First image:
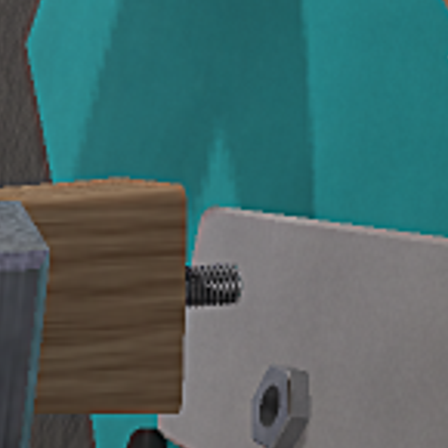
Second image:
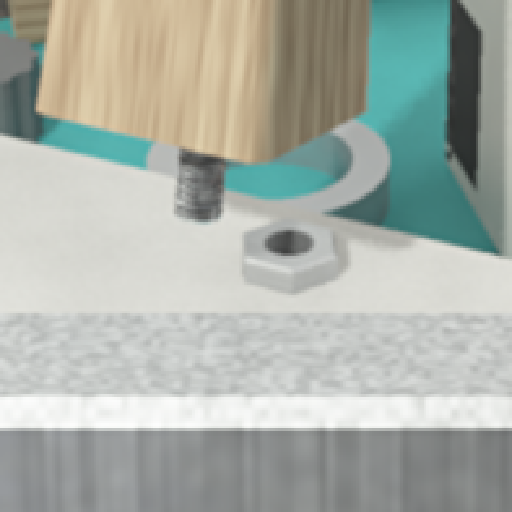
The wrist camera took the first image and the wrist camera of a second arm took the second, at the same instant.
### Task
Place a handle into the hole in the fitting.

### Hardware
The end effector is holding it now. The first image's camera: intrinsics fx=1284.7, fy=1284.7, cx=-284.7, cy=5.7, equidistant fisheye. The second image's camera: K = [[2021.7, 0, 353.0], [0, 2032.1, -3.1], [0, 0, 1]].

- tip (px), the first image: (234, 283)
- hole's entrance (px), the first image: (269, 406)
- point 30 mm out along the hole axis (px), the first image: (83, 379)
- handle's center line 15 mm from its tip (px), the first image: (136, 289)
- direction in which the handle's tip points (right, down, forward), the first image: [1.00, 0.00, 0.00]
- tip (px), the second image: (197, 216)
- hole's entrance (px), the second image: (289, 243)
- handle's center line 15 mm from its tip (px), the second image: (207, 96)
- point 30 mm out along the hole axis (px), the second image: (288, 30)
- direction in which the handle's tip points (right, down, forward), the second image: [-0.10, 0.97, 0.22]
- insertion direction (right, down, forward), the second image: [-0.01, 0.92, 0.40]
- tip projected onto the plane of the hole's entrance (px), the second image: (200, 300)
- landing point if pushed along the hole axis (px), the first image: (305, 295)
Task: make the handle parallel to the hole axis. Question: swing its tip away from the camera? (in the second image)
yes
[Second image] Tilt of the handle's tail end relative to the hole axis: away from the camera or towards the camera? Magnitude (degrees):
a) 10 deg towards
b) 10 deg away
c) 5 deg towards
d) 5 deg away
b
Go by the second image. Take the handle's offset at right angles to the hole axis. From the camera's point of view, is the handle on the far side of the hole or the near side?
The near side
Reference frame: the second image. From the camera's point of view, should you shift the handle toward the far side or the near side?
The far side
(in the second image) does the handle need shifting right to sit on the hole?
yes
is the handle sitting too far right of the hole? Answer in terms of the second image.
no
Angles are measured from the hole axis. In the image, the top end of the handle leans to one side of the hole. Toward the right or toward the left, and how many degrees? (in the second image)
Toward the right, 6°
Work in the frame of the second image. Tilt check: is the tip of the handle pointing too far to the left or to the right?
left
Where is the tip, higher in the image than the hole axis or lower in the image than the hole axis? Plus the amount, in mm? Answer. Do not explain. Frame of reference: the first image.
higher, 16.7 mm
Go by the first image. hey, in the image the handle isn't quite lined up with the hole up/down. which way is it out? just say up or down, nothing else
up
